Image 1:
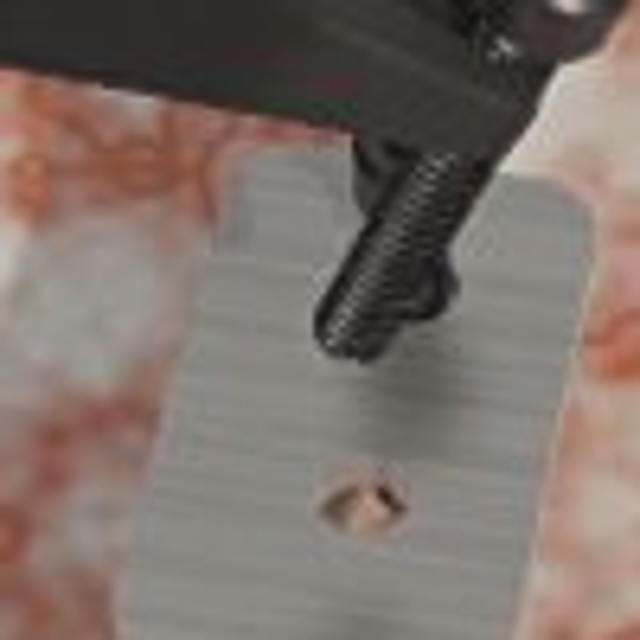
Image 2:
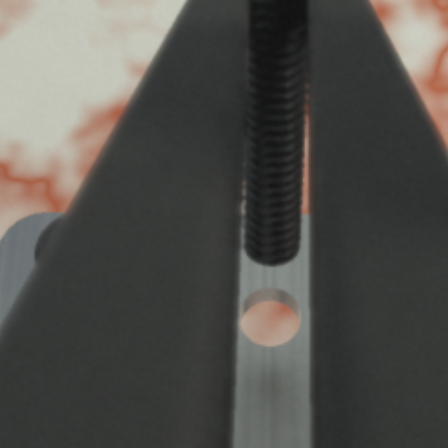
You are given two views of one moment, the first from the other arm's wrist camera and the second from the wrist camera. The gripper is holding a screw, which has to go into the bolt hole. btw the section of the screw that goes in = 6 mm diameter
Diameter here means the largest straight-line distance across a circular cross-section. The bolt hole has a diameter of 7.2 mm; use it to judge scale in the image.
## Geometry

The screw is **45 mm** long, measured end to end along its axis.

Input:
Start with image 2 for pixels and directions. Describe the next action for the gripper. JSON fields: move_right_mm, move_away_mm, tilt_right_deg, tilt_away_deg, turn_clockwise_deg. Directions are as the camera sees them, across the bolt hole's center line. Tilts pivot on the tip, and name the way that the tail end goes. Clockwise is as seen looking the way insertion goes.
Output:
{"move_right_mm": -0.1, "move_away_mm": 0.8, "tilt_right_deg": -1, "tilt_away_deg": -19, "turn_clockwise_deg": 0}
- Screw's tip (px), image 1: (350, 331)
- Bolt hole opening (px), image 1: (363, 494)
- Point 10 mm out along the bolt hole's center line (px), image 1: (362, 415)
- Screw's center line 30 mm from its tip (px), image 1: (492, 89)
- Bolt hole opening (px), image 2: (270, 316)
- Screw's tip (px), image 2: (271, 247)
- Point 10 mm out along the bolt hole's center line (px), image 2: (270, 280)
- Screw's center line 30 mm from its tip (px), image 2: (277, 9)
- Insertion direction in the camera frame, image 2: [-0.01, 0.56, 0.83]
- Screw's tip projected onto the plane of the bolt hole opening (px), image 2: (271, 322)
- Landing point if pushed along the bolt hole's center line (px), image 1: (352, 494)
